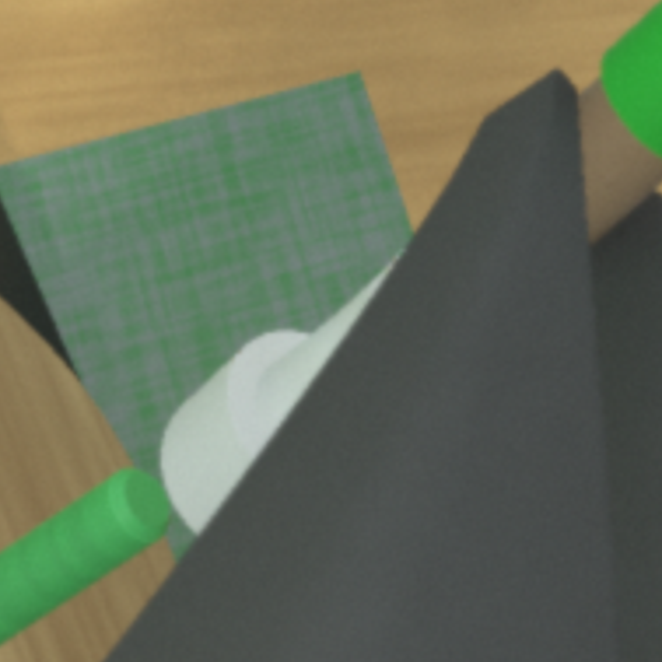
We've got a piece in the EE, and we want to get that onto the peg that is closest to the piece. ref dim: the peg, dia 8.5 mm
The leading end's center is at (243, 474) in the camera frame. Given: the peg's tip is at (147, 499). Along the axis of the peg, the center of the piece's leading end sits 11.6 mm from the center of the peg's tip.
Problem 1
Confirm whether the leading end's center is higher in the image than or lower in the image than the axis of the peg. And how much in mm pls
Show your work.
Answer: Leading end at (243, 474), peg at (147, 499)
Gap along the axis ≈ 11.6 mm
Pushed straight on, it lands at (160, 529)
Its miss has a component of 32.2 px toward the bottom of the picture
Scale that way ≈ 9.52 px/mm
Offset = 32.2 / 9.52 = 3.4 mm
Answer: 3.4 mm lower
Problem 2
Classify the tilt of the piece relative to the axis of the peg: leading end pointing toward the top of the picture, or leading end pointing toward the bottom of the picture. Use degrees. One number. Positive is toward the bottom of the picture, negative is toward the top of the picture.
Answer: 6
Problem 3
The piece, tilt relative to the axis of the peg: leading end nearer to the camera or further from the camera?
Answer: further
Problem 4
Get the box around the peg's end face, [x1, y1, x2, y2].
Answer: [124, 472, 169, 527]
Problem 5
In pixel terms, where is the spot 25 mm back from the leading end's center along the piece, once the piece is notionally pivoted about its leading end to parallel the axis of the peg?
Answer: (427, 351)
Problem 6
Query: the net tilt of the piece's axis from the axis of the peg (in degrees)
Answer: 14
